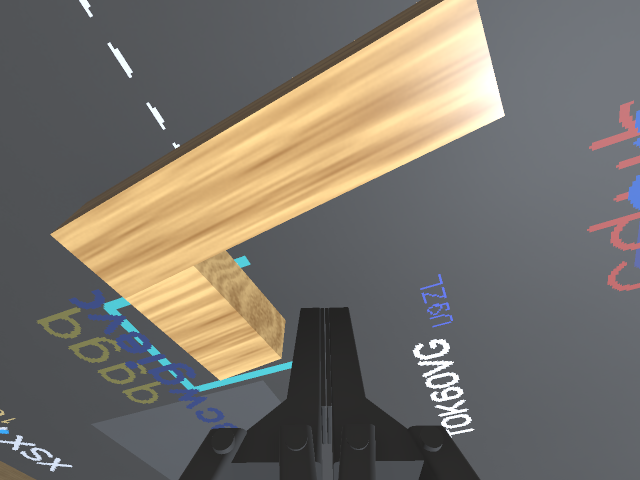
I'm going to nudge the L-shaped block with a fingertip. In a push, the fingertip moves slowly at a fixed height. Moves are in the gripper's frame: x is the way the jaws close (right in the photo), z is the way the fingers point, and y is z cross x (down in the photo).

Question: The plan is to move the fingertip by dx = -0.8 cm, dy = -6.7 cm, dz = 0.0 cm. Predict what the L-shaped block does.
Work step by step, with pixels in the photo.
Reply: The push goes from (324, 327) to (283, 107).
In the photo, it goes mostly up.
The center of mass is at (244, 217).
The push's line passes right of the center of mass.
Pushing up, right of the center of mass, turns it counterclockwise.
Answer: It slides, and turns counterclockwise by about 20° (seen from above).
